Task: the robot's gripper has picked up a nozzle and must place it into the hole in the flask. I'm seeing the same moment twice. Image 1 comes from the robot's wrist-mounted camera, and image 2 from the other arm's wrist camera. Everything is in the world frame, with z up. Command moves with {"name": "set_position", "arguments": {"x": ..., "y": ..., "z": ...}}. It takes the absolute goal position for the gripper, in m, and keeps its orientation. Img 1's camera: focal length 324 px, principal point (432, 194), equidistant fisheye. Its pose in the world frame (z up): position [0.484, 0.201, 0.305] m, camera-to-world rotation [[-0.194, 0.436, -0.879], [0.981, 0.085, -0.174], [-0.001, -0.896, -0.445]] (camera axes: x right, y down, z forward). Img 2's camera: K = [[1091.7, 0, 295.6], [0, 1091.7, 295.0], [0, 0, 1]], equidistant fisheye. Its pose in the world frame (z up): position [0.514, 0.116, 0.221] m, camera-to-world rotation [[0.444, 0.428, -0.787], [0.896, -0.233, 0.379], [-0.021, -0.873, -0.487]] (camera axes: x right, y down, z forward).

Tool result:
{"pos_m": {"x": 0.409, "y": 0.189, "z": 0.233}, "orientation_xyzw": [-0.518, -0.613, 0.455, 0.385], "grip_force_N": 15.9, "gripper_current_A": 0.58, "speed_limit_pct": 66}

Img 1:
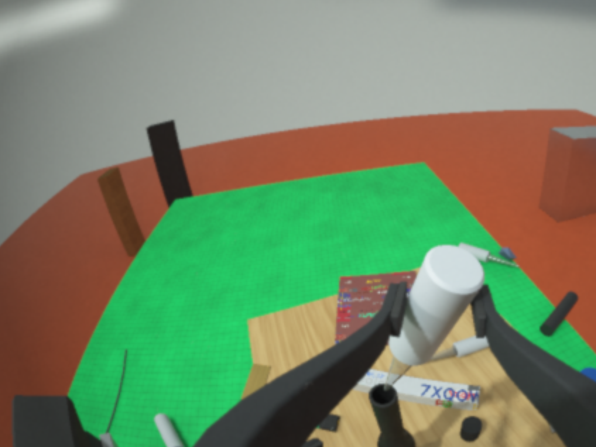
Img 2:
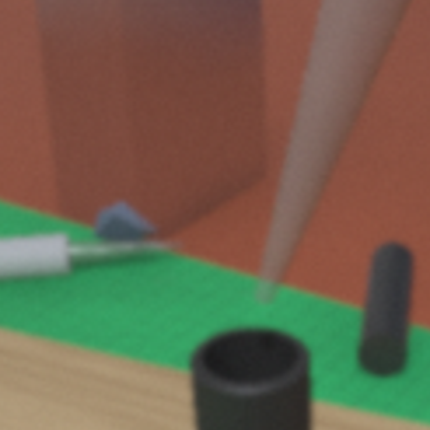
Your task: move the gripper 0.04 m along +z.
{"name": "set_position", "arguments": {"x": 0.409, "y": 0.189, "z": 0.273}}
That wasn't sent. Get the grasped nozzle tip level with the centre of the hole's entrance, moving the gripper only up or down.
{"name": "set_position", "arguments": {"x": 0.409, "y": 0.189, "z": 0.226}}
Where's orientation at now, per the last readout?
[-0.518, -0.613, 0.455, 0.385]
